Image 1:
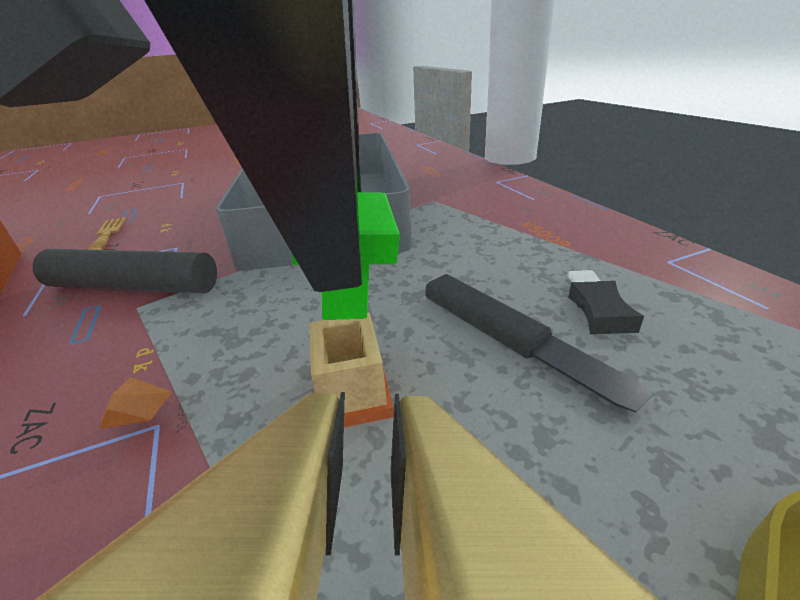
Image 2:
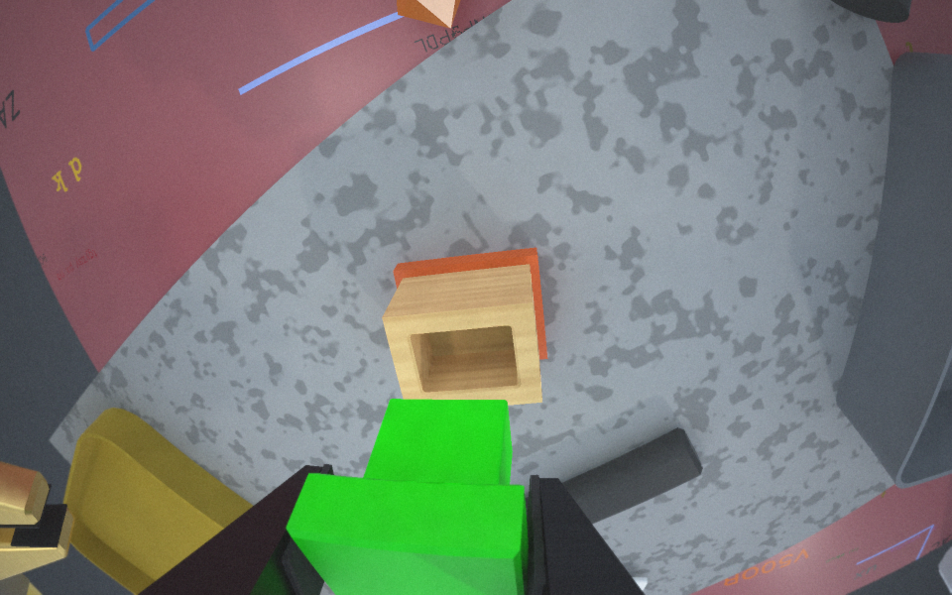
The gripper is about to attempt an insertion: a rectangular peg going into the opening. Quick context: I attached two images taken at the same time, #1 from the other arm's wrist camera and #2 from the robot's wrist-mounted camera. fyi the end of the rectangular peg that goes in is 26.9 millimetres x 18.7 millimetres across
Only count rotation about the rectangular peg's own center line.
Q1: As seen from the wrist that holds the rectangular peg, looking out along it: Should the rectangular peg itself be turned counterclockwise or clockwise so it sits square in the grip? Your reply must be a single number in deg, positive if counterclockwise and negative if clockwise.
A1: -5

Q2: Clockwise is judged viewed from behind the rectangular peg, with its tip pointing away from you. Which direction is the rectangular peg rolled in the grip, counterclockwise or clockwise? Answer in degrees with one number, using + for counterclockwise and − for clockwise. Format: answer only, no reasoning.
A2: 5

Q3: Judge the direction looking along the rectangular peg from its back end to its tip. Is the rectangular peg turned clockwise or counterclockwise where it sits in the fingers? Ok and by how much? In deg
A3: counterclockwise, 5 degrees

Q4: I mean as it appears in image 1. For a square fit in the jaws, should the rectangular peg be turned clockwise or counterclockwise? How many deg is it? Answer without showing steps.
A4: clockwise, 5 degrees
